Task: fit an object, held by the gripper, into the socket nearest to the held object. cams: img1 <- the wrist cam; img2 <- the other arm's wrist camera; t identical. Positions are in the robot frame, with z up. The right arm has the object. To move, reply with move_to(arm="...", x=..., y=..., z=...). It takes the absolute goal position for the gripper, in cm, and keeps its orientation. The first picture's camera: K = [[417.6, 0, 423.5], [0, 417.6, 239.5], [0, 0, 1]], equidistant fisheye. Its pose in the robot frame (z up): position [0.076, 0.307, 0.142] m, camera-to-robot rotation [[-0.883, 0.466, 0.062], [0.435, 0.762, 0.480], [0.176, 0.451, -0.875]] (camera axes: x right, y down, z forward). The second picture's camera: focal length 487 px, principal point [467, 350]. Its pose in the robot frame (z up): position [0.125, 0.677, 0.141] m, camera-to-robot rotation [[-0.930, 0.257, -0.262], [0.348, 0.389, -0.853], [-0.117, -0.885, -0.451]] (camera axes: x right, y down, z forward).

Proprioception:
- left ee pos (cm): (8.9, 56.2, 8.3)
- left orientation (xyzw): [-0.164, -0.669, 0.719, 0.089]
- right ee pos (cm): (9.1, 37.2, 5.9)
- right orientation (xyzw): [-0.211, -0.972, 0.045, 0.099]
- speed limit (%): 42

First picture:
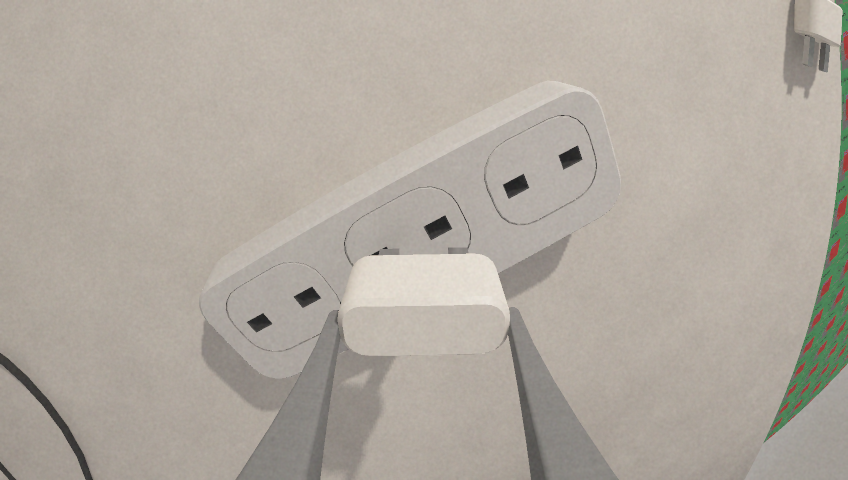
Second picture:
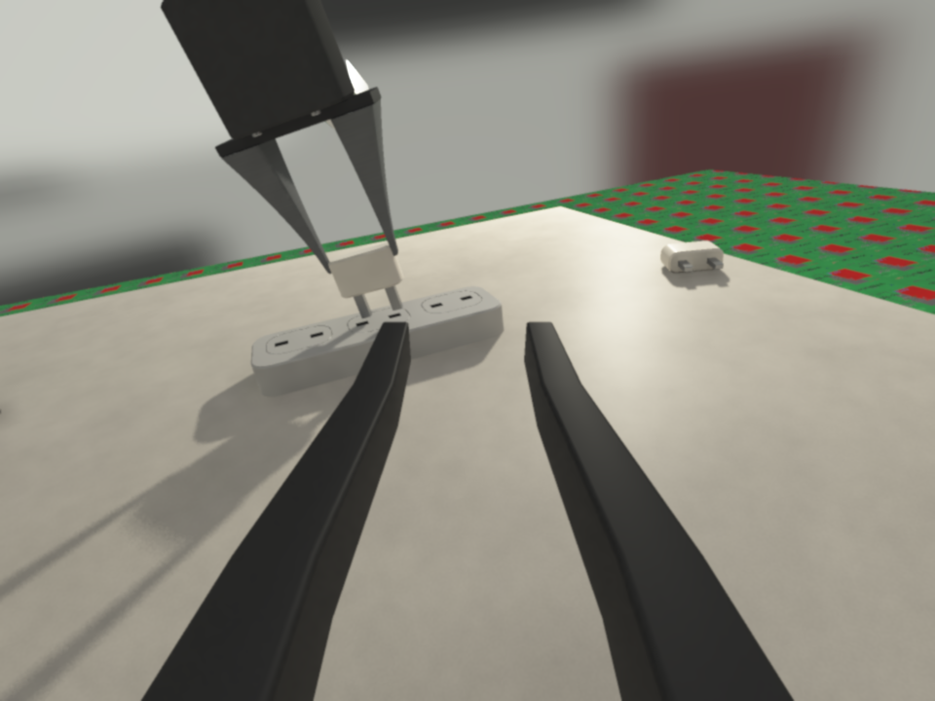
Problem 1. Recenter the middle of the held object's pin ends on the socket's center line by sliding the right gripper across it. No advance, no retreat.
move_to(arm="right", x=9.4, y=36.9, z=5.9)
